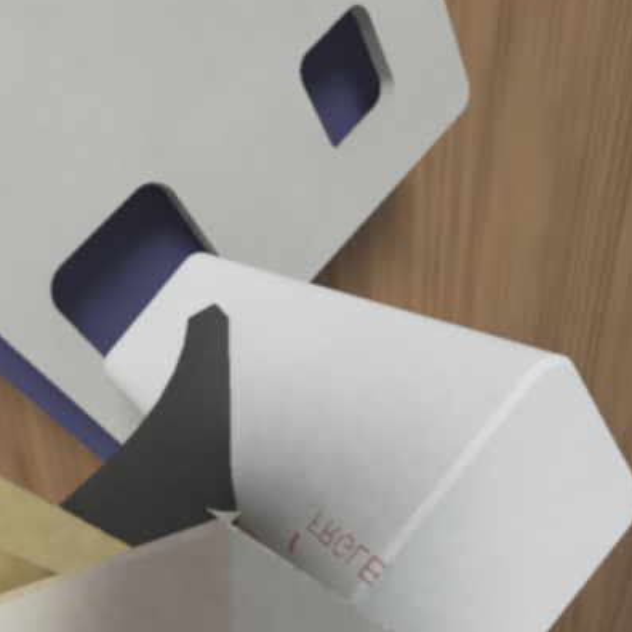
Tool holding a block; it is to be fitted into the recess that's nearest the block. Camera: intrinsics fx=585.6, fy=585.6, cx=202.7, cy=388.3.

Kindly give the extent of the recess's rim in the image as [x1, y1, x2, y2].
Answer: [35, 167, 243, 397]

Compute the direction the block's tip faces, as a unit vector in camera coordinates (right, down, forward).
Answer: [-0.43, -0.32, 0.85]

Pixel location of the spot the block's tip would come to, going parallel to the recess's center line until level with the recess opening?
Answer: (150, 329)

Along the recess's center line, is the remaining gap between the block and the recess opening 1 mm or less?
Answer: no

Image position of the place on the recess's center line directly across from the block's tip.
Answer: (200, 307)

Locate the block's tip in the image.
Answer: (199, 354)

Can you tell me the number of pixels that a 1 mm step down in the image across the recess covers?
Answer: 3.8

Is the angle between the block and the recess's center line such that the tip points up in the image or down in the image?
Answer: up

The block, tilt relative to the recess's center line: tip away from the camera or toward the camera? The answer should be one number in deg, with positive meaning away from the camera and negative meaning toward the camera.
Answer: 6

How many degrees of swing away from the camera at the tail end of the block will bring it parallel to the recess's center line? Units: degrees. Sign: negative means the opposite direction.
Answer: 6

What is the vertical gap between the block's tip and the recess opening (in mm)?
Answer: 25

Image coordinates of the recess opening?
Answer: (150, 289)

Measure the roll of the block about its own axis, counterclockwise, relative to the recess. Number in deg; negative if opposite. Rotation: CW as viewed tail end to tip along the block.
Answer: 6

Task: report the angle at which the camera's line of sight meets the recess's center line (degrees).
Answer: 29

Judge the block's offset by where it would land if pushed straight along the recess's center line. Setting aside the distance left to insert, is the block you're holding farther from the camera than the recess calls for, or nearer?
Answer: Farther
